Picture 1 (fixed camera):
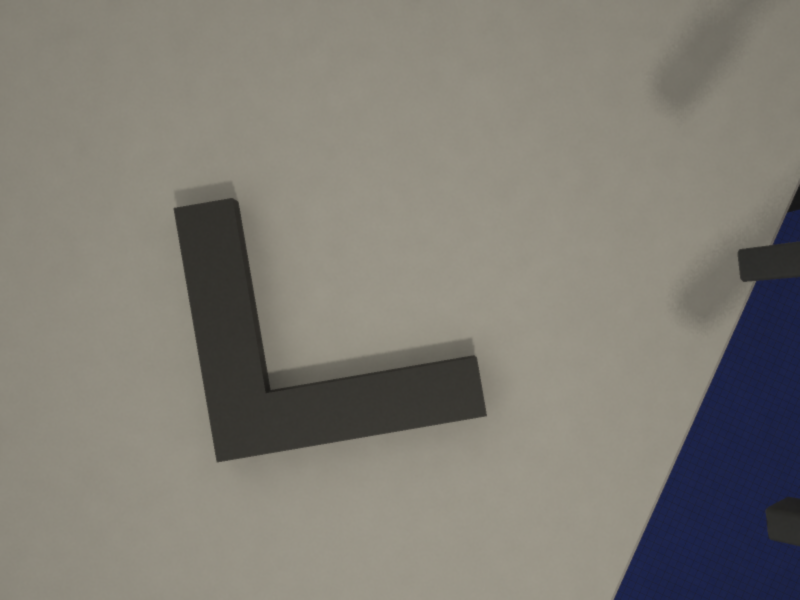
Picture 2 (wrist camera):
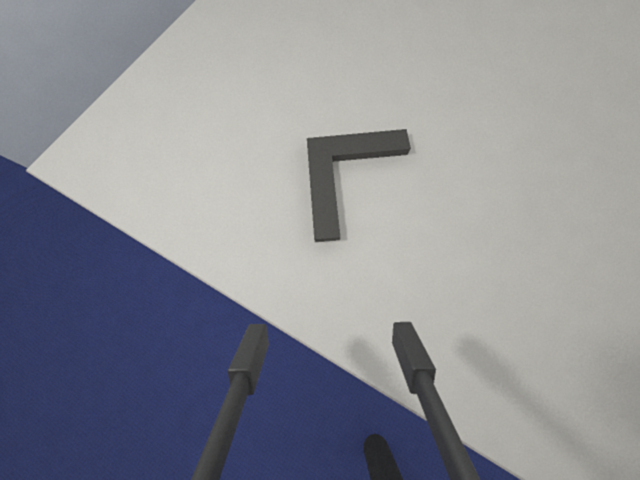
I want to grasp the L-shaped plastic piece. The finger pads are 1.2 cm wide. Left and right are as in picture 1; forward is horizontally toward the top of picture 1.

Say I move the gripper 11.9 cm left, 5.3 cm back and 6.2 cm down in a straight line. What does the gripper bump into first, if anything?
Nothing
